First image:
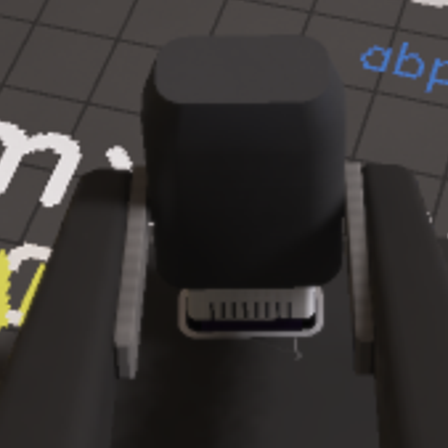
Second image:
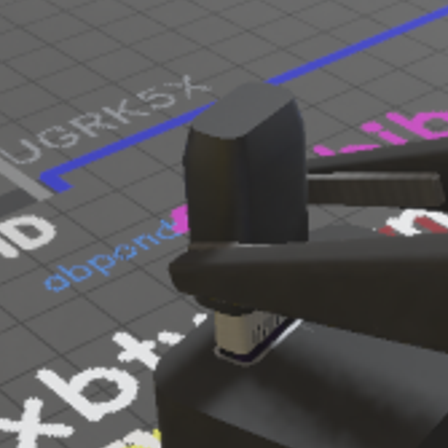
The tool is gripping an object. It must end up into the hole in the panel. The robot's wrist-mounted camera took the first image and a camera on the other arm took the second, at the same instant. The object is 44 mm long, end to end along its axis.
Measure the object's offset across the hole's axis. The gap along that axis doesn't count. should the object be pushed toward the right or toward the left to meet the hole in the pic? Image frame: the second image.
toward the right
